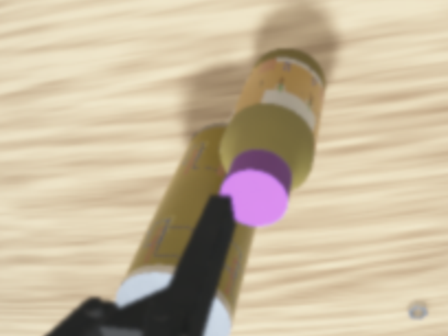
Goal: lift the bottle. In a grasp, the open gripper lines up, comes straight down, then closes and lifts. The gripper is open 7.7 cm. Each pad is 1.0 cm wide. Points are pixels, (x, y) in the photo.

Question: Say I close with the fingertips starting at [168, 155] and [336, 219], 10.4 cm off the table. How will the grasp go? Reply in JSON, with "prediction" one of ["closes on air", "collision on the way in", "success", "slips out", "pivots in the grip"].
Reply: {"prediction": "success"}
